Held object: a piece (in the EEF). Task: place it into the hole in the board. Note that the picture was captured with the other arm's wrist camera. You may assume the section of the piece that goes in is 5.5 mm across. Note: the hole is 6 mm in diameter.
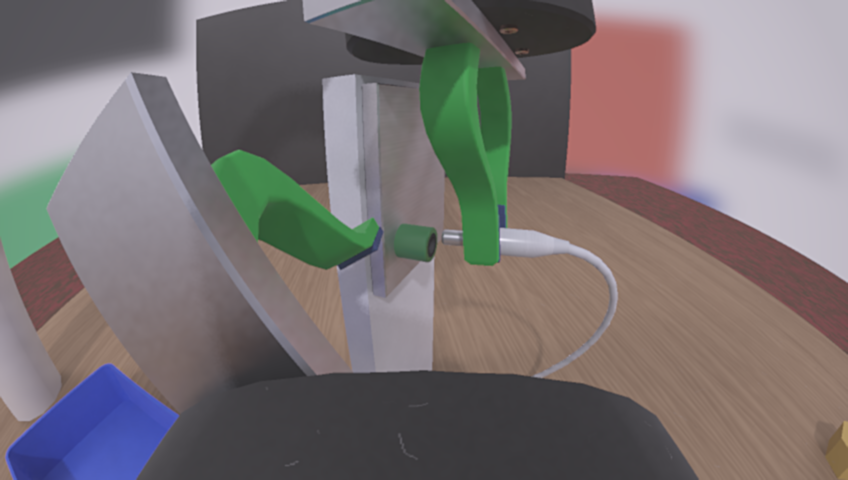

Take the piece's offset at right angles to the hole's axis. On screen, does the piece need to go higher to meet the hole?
No

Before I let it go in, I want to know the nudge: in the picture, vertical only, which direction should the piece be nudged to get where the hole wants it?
Down

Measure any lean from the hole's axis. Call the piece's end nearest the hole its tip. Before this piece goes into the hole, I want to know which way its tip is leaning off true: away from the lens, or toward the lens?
Toward the lens

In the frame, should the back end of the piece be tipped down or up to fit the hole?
down
